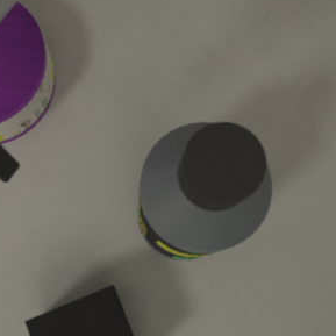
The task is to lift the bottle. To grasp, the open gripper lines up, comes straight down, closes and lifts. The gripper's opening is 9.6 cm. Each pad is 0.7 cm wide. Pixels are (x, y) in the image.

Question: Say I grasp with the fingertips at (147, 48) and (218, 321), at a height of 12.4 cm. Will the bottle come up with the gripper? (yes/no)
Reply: no
